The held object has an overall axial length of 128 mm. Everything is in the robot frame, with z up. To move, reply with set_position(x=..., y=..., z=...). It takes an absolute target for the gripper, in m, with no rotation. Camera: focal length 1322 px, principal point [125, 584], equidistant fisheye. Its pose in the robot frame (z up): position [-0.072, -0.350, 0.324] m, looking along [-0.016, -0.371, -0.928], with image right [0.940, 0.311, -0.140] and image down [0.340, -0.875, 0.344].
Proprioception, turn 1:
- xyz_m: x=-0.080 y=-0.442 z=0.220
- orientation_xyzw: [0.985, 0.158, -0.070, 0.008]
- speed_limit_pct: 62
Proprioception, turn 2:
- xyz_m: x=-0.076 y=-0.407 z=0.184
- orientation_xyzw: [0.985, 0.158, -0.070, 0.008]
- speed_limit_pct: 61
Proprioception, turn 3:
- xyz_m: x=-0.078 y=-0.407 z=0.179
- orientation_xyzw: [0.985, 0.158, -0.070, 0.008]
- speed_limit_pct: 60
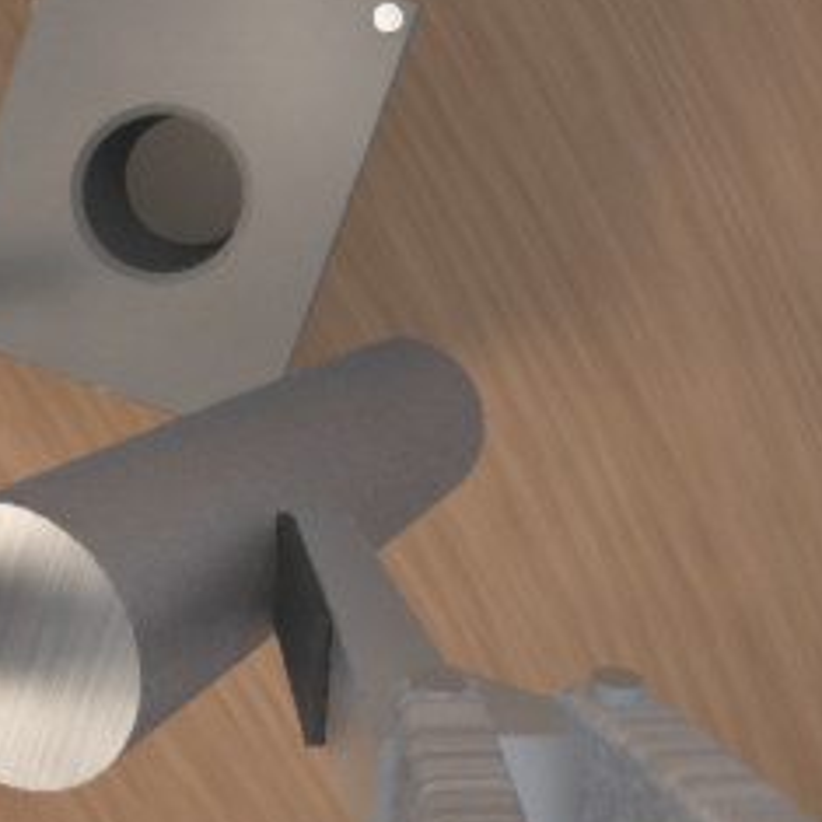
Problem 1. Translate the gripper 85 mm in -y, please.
set_position(x=-0.078, y=-0.492, z=0.179)
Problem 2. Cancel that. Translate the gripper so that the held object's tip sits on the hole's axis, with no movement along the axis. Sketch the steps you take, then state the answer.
Now at x=-0.078 y=-0.407 z=0.179
Move by x=-0.057 y=0.023 z=0.000
x: -0.078 - 0.057 = -0.135
y: -0.407 + 0.023 = -0.384
z: 0.179 + 0.000 = 0.179
=> set_position(x=-0.135, y=-0.384, z=0.179)
